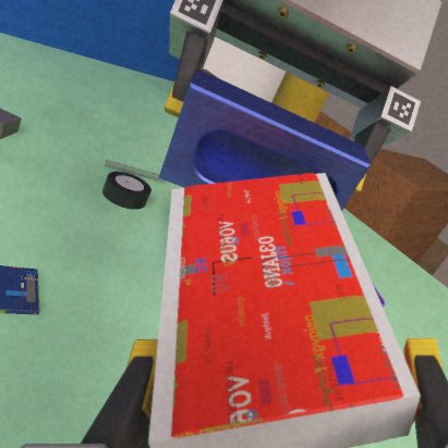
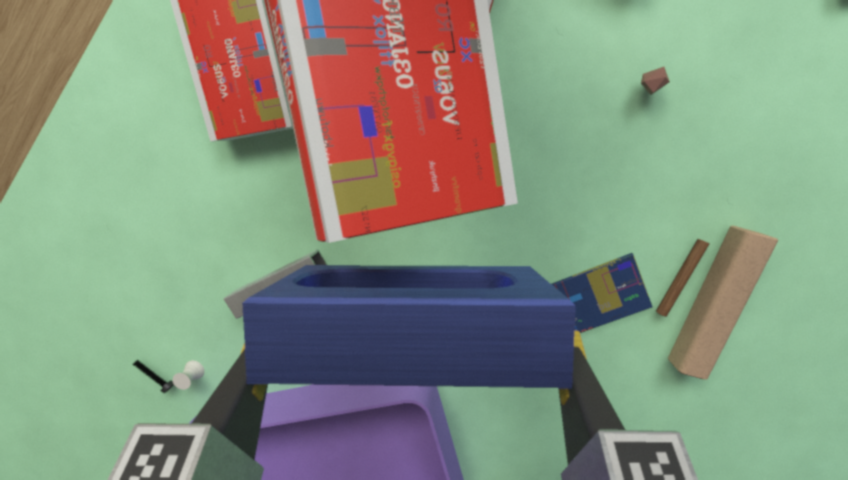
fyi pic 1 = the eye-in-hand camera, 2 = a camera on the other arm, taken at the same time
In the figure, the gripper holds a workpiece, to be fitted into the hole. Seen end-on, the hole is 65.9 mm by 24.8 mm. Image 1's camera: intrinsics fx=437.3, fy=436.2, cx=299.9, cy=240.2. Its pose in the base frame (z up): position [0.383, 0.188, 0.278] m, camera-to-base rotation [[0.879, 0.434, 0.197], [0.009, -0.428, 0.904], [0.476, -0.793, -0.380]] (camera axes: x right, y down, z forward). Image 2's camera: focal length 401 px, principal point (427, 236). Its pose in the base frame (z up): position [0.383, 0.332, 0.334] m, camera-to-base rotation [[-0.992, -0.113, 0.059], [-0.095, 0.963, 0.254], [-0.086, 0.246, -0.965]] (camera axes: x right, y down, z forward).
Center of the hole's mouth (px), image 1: (267, 178)
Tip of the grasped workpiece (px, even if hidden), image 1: (253, 200)
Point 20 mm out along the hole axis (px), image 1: (265, 200)
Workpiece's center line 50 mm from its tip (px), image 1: (267, 285)
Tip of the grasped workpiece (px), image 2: (418, 221)
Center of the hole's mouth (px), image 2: (405, 277)
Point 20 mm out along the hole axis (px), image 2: (405, 212)
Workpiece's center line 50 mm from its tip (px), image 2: (389, 56)
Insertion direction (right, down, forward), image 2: [0.00, 0.99, 0.12]
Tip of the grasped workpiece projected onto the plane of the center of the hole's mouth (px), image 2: (418, 275)
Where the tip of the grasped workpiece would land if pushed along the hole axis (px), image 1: (256, 181)

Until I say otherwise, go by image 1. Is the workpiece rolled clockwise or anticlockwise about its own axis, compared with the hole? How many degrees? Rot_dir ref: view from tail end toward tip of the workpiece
Anticlockwise, 27°

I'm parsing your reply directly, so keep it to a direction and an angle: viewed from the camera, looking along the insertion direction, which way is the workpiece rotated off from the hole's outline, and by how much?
counterclockwise 27°

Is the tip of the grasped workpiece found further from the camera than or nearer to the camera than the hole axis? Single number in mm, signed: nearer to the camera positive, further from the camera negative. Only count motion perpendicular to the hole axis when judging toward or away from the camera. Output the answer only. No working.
-2

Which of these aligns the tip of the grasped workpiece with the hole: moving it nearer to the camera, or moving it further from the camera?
Nearer

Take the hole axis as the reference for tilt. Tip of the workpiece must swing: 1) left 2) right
2

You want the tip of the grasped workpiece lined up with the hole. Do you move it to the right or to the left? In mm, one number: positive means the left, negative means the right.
-5

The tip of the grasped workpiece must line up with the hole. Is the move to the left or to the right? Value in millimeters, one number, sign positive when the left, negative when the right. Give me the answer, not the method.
-5

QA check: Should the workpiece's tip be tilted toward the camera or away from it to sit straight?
The tip should be tilted 3° away from the camera.

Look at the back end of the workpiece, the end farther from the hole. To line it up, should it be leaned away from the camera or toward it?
Toward it

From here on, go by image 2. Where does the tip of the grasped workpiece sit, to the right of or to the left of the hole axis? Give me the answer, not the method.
Right

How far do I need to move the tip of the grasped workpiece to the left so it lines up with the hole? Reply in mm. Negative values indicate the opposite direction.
4
